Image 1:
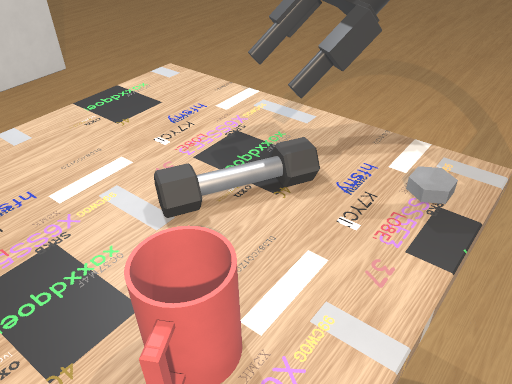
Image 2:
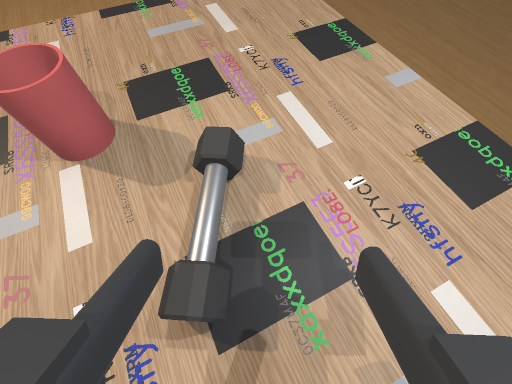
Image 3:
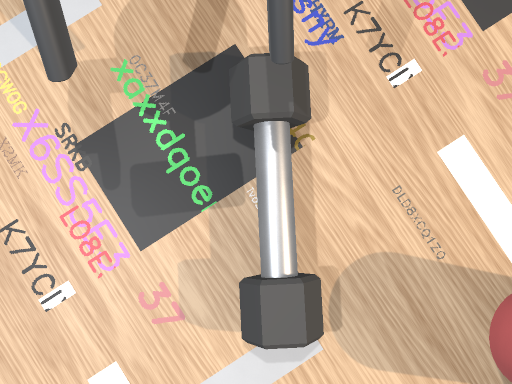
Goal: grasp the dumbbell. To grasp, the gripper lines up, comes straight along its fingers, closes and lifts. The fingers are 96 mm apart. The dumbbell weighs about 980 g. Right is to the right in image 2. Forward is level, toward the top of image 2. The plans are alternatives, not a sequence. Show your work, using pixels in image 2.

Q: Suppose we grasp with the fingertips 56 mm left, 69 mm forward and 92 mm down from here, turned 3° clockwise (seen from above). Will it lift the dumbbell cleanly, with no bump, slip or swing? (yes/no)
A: Open fingertips: (151, 207) and (249, 214)
Their height above the table: 22 mm
Way in: clear.
The fingers overlap it by 33 mm from their tips.
Width at the pads: 23 mm
Once gripped, the pads press on it head-on.
Weight: about 980 g
Center of mass: (209, 212)
The pads can hold that.
Answer: yes

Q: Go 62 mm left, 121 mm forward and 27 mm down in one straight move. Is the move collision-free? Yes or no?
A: Path of the gripper's tip: (258, 261) to (183, 122)
Height above the table: 114 mm to 87 mm
Nothing is in the way.
Answer: Yes
